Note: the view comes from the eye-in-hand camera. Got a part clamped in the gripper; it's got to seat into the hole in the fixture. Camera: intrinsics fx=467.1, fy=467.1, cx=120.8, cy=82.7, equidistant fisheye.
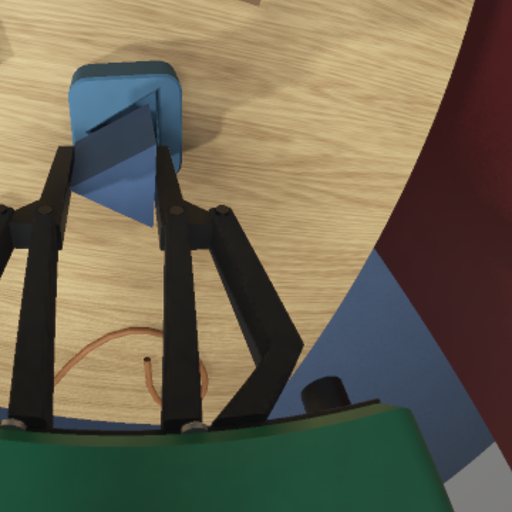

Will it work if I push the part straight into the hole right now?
No. Turn the part 2.8 deg anticlockwise, as seen from its tail end. Shift the part 6 mm to the right and 1 mm nearer to the camera. Then push it straight in.
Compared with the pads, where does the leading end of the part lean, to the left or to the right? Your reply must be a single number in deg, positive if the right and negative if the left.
-1.1
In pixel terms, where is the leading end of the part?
(123, 142)
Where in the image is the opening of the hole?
(135, 129)
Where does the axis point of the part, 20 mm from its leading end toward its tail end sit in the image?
(124, 164)
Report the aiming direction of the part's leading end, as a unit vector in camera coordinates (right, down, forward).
[-0.02, -0.34, 0.94]
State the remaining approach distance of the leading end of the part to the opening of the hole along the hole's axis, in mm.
11 mm
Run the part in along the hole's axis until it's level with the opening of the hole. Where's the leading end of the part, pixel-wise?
(122, 131)
